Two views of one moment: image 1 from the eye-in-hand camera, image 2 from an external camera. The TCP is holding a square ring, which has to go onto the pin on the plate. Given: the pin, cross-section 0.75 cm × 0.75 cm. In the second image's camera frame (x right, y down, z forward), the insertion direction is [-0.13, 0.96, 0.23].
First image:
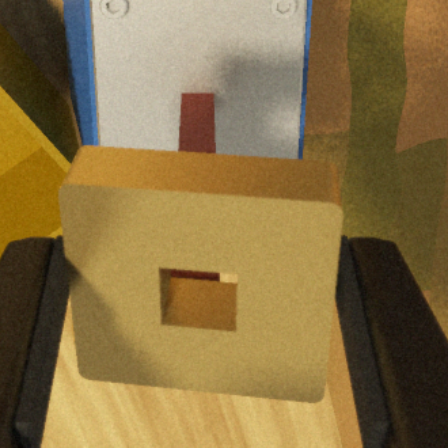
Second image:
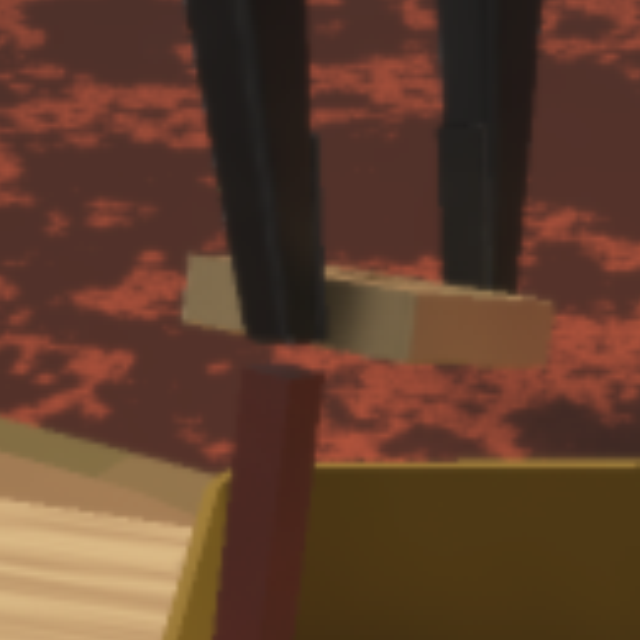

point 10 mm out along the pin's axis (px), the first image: [194, 348]
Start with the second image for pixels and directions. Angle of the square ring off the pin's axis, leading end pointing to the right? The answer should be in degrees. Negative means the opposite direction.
-1
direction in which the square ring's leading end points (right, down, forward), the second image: [-0.14, 0.99, 0.10]
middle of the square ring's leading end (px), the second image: [366, 345]
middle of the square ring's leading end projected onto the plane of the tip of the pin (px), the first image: [205, 224]
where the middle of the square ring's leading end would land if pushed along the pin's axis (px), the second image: [360, 394]
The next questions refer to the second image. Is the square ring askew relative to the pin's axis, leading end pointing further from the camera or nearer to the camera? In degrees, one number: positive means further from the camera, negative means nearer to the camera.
-8
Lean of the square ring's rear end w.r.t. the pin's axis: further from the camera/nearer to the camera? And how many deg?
further, 8°
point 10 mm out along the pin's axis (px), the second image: [292, 293]
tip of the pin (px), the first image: [195, 296]
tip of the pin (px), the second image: [283, 370]
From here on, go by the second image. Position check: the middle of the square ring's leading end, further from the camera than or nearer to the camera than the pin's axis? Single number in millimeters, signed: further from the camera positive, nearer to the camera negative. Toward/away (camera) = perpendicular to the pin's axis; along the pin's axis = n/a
-8.8
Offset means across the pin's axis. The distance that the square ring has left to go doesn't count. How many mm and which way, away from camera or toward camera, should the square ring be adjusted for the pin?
8.8 mm away from the camera.
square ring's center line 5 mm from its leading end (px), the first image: [201, 280]
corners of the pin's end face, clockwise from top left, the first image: [170, 276], [220, 276], [219, 315], [171, 315]
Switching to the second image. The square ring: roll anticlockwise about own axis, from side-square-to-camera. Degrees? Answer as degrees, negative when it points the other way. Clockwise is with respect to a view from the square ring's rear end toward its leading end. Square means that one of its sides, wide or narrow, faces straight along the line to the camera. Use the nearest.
-34
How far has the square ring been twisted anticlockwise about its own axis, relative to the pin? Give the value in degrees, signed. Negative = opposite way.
0
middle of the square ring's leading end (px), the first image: [205, 253]
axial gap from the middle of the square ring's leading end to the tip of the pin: 6.3 mm
